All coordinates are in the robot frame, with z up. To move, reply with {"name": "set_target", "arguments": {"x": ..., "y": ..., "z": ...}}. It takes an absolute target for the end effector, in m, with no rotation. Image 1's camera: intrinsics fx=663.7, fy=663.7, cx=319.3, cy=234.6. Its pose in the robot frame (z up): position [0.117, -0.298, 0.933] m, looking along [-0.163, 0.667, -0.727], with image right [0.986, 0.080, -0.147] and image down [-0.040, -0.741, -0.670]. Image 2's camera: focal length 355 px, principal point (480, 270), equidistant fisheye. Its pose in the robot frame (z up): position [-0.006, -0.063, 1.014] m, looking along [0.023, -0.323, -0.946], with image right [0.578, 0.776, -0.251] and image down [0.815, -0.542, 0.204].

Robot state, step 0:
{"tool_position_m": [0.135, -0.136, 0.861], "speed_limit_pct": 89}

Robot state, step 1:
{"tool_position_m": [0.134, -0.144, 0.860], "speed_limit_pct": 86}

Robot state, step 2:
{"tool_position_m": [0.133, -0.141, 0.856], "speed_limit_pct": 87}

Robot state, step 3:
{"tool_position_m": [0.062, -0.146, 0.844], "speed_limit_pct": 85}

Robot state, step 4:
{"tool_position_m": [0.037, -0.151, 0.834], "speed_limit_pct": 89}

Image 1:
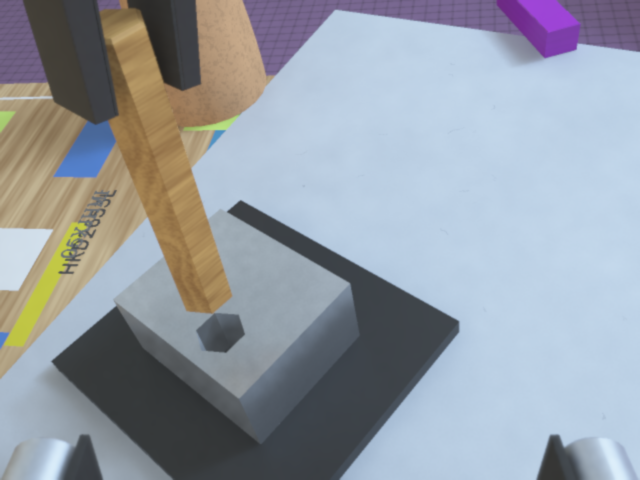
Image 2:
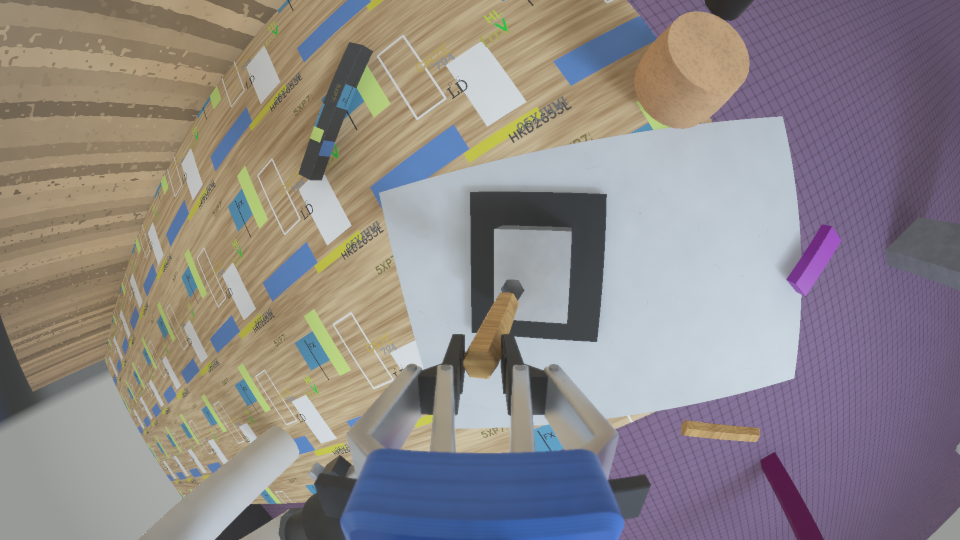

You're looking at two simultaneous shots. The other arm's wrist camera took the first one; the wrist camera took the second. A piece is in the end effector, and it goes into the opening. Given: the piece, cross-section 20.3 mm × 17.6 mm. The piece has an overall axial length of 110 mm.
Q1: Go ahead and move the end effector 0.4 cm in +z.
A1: {"name": "set_target", "arguments": {"x": 0.037, "y": -0.151, "z": 0.838}}
